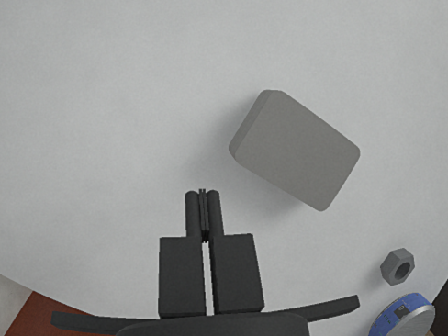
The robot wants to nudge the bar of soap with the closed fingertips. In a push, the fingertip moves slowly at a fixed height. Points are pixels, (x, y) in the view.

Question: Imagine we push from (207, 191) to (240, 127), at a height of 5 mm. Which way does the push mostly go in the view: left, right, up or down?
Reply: up

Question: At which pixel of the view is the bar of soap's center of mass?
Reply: (296, 151)

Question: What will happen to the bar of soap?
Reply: It slides, and turns clockwise by about 25° (seen from above).
